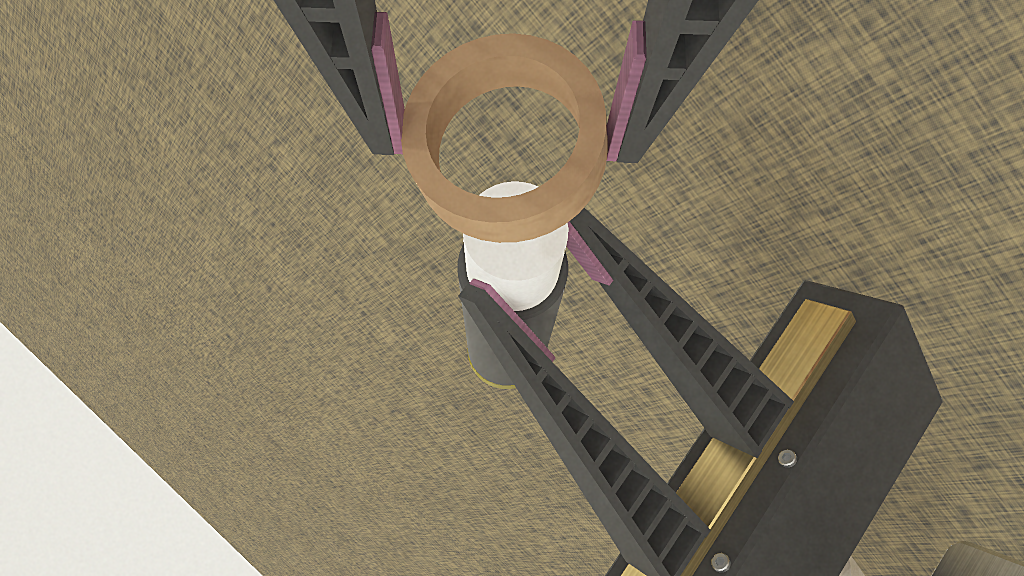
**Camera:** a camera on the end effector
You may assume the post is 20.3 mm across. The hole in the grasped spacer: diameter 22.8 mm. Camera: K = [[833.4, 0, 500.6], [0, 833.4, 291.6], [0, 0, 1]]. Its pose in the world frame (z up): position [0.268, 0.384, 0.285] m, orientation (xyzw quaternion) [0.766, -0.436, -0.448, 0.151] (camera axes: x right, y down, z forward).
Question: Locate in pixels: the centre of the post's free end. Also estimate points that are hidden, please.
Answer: [515, 230]
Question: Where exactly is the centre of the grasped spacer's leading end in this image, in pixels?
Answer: [510, 151]
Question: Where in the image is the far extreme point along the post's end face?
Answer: [518, 181]
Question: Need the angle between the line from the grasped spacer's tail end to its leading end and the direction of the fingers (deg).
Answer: 9.6
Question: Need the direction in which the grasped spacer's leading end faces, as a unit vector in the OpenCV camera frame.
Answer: [0.14, 0.27, 0.95]
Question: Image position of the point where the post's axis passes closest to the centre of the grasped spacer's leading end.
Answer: [520, 159]
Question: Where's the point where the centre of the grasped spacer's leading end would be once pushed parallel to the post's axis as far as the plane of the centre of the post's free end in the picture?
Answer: [506, 223]
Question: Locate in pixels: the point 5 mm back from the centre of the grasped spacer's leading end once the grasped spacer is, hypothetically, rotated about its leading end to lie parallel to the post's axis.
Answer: [510, 137]
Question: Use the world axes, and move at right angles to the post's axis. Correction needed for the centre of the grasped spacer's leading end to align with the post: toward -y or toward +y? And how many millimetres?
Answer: 2 mm -y
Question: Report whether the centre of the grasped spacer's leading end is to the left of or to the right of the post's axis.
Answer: left
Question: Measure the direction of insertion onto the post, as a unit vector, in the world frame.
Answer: [-0.94, 0.00, -0.35]
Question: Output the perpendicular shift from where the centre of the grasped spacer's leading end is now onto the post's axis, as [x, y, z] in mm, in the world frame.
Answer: [0.0, -2.1, 0.1]
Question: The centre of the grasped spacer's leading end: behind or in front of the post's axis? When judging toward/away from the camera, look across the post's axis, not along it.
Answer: behind
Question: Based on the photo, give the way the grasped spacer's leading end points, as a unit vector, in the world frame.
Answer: [-0.89, -0.12, -0.44]
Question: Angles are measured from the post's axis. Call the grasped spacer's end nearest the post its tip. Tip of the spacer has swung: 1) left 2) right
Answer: 2
